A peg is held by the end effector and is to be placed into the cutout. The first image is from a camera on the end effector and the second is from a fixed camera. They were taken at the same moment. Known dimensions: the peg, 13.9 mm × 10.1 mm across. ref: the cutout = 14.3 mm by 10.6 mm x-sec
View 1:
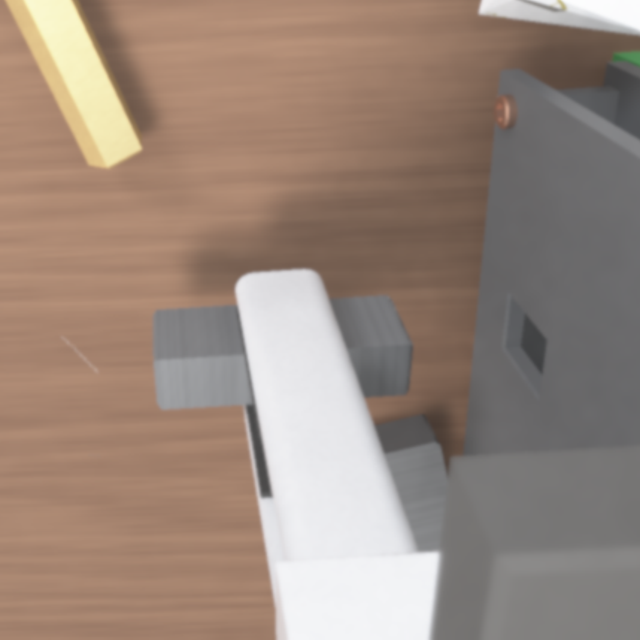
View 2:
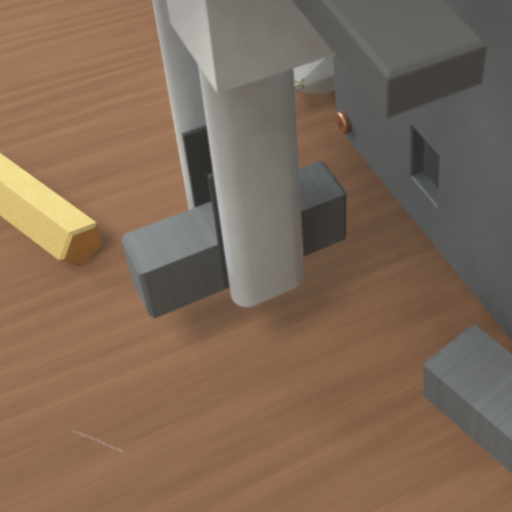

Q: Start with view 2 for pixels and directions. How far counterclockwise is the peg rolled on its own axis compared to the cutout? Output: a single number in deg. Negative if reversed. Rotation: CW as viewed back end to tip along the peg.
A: -4
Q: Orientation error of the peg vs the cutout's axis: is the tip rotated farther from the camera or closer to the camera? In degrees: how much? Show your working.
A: If it were straight, the peg would be seen about 73° from end-on
It's seen about 73° from end-on
Its back end leans 73 - 73 = 0°
Answer: 0°
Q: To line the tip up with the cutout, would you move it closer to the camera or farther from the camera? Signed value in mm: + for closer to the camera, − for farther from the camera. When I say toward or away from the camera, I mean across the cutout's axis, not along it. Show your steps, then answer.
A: View 2: tip at (336, 199), cutout at (424, 166)
View 1: tip at (400, 343), cutout at (522, 344)
Let g be the gap along the axis, d the offset away from view 2's camera, and s the offset downward in view 2
s ≈ -0.4 mm
In view 2 it looks 18.8 mm out along the axis: 0.92 g + 0.38 d = 18.8
In view 1 it looks -1.4 mm across the axis (down is positive): -0.97 d + 0.23 s = -1.4
Solving: g = 19.9 mm, d = 1.3 mm
Answer: +1.3
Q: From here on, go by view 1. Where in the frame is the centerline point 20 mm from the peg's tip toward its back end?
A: (279, 350)
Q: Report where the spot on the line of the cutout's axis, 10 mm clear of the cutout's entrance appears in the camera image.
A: (461, 348)
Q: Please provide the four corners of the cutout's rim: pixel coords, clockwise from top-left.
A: (508, 295), (545, 340), (538, 397), (502, 347)
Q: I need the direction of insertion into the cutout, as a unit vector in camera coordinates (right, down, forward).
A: [1.00, -0.07, -0.04]
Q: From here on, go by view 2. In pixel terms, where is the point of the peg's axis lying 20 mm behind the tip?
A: (242, 236)
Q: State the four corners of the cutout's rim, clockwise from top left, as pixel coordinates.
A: (411, 126), (438, 156), (436, 206), (411, 176)
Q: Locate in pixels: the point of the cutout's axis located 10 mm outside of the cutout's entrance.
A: (382, 183)
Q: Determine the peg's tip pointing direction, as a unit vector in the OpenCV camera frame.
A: [0.83, -0.34, 0.44]
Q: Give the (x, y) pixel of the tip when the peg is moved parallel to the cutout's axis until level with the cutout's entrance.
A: (421, 165)
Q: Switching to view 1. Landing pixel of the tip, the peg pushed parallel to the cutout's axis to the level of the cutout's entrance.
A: (521, 336)
